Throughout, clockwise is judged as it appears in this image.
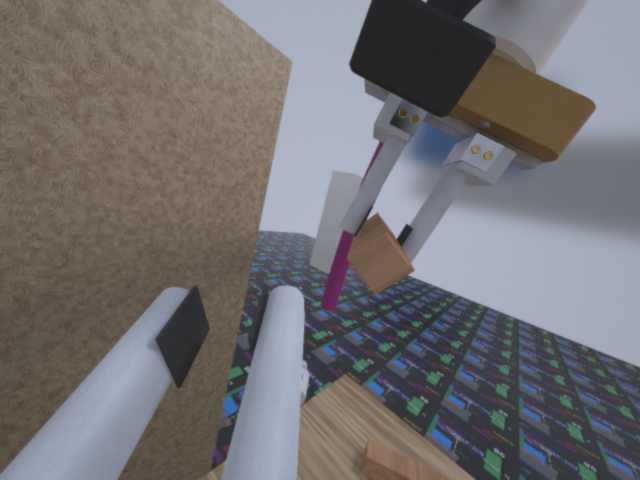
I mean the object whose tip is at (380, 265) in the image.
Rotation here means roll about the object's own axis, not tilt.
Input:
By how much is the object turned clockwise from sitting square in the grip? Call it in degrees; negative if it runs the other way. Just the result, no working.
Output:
24
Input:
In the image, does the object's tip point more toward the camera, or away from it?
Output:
toward
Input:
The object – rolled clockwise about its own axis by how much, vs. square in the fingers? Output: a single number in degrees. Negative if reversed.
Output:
24
